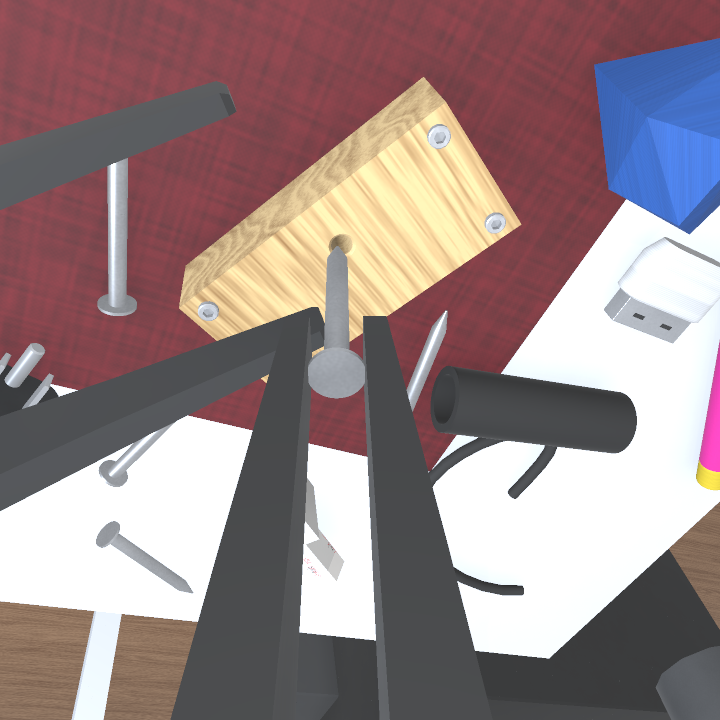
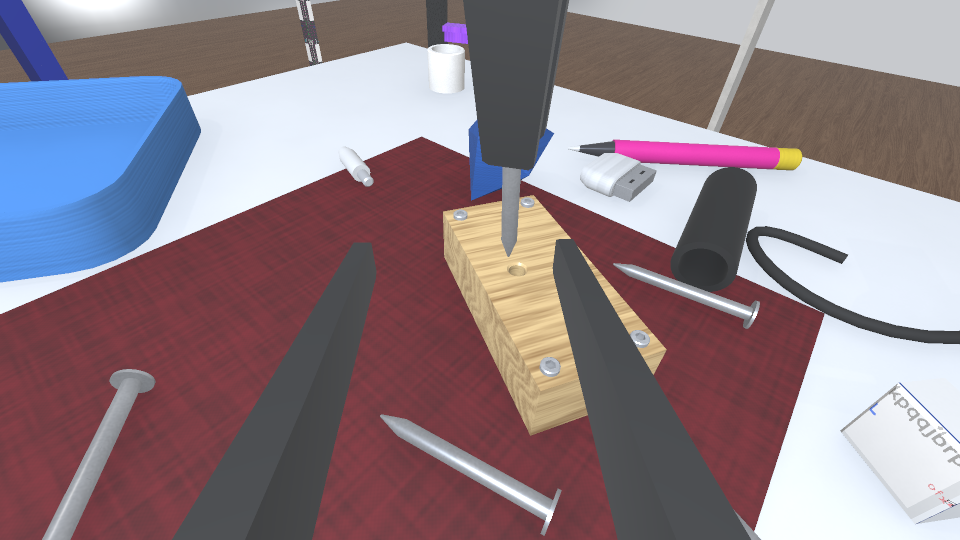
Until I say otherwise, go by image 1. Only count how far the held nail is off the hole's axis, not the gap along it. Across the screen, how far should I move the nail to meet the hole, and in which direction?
1 mm to the right
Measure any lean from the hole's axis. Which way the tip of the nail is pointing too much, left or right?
It points too much to the right.
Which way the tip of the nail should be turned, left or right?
It should be turned to the left.
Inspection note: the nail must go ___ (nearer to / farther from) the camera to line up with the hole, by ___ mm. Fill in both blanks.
Farther from, 4 mm
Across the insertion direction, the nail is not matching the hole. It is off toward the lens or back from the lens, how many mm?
Toward the lens, 4 mm.
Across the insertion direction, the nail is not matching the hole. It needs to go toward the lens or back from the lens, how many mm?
Back from the lens, 4 mm.
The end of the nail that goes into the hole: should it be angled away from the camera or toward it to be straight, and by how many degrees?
Toward the camera, 3°
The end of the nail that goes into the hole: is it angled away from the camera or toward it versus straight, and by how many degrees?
Away from the camera, 3°
